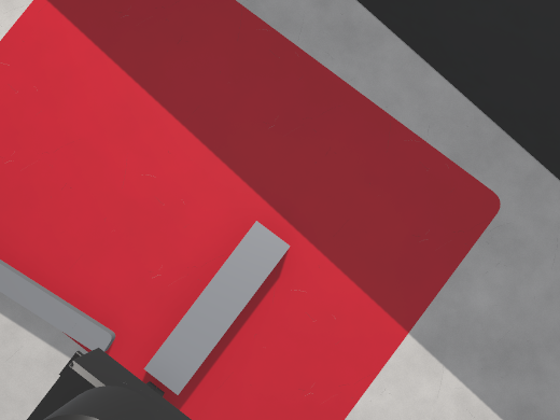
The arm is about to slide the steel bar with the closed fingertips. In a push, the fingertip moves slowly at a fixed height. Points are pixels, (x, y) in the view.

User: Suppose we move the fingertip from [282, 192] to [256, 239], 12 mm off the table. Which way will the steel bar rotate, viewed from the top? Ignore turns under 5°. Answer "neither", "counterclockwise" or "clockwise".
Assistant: neither
